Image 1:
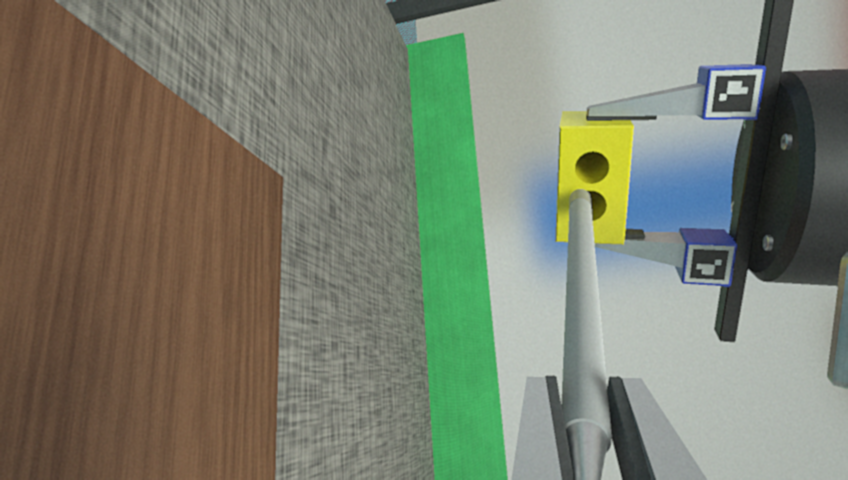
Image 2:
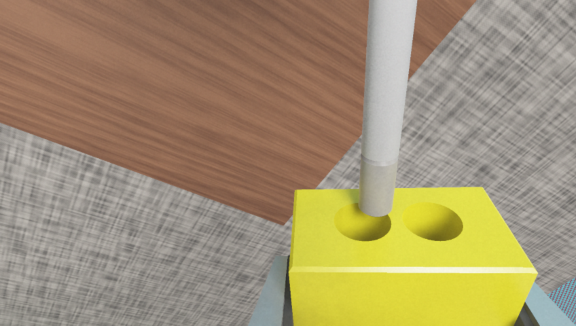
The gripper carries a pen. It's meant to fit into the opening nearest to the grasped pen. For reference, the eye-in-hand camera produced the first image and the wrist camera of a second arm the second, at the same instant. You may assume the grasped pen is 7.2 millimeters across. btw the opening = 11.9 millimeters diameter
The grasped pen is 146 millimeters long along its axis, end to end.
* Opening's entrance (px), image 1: [589, 206]
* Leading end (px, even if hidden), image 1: [579, 197]
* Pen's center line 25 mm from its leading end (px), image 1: [580, 218]
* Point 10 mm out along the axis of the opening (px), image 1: [590, 214]
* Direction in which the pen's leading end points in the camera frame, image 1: [0.26, -0.34, 0.90]
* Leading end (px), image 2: [374, 209]
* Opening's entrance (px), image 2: [362, 220]
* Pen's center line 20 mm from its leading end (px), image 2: [381, 127]
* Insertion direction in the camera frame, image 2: [0.06, 0.84, 0.54]
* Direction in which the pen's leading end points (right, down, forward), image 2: [0.06, 0.84, 0.54]
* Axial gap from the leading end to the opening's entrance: 0.2 mm
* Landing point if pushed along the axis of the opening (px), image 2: [374, 209]
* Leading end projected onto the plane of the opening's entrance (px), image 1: [579, 197]
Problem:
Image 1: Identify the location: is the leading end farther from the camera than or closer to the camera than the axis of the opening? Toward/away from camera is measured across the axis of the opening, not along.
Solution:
Closer
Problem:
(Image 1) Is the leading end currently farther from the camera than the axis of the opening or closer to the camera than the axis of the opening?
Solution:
Closer
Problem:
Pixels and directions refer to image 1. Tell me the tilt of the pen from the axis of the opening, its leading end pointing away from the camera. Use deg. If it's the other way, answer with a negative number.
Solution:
0.0
